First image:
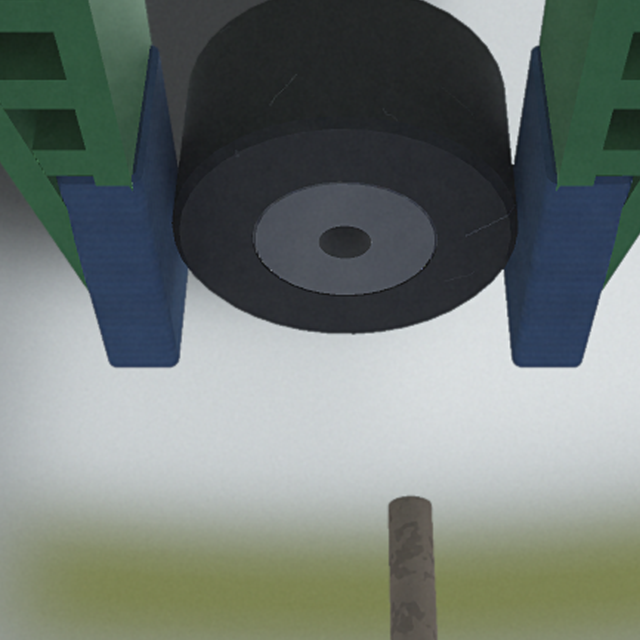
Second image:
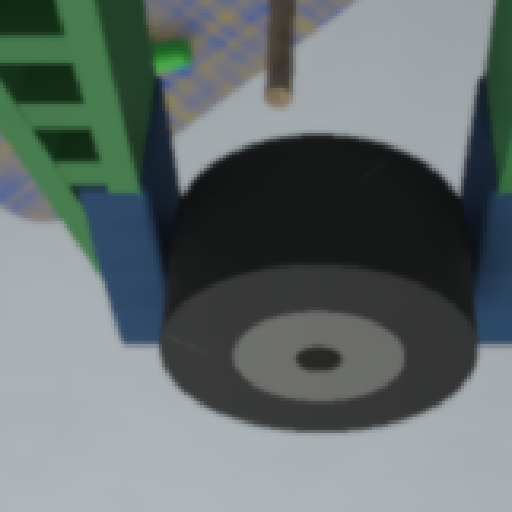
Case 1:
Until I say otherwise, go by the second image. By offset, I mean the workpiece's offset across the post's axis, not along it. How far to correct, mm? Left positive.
6 mm
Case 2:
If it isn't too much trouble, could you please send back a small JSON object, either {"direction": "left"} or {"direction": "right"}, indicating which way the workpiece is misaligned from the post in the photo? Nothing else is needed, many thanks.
{"direction": "right"}
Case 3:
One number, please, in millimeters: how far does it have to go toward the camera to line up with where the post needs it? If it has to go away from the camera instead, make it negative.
-4 mm
